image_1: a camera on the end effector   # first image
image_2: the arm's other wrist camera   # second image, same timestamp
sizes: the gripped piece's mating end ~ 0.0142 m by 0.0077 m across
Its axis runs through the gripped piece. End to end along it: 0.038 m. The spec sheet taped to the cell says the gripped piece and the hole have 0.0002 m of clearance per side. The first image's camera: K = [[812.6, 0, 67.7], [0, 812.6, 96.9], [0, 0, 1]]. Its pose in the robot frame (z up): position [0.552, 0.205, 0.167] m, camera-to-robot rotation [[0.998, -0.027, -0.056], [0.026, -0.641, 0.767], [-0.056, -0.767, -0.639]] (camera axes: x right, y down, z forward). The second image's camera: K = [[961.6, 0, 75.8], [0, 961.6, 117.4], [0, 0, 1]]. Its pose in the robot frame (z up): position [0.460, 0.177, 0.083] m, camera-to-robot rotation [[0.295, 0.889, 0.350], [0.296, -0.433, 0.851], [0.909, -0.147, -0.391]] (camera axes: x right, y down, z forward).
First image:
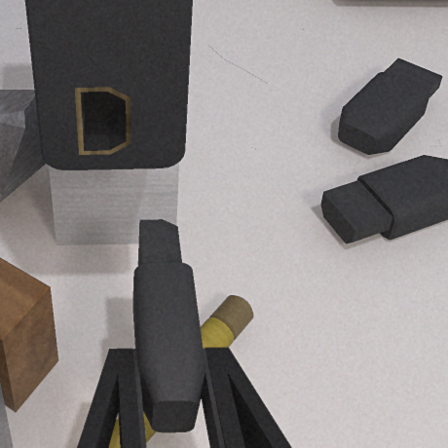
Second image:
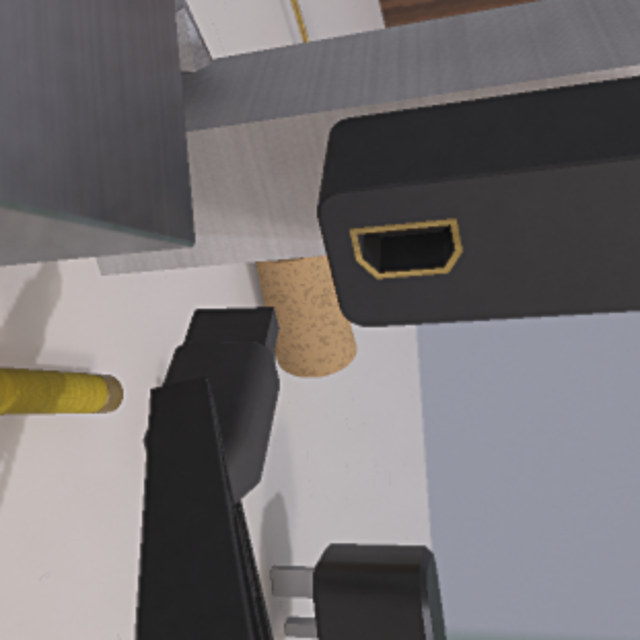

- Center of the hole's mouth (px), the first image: [104, 121]
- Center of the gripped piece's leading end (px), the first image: [157, 241]
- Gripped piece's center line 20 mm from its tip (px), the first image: [165, 326]
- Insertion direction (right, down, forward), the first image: [0.03, -0.64, 0.77]
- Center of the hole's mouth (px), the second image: [407, 250]
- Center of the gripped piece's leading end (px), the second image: [238, 324]
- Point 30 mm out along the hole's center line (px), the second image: [406, 371]
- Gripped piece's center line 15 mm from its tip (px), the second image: [222, 383]
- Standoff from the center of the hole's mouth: 3 mm
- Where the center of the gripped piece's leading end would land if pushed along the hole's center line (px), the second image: [241, 313]
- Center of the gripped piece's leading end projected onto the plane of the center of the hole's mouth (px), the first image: [156, 228]
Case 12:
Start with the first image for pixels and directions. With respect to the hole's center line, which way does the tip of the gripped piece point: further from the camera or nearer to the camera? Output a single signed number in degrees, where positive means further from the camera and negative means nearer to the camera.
-2
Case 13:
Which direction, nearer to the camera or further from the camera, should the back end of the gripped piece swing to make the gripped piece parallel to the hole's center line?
Nearer
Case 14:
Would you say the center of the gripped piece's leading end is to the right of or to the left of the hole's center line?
Right
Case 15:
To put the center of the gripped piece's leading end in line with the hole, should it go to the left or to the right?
Left
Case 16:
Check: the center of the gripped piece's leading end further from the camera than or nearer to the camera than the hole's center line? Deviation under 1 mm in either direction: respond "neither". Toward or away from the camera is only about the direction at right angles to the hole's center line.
Further
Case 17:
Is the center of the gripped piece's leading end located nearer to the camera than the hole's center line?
No
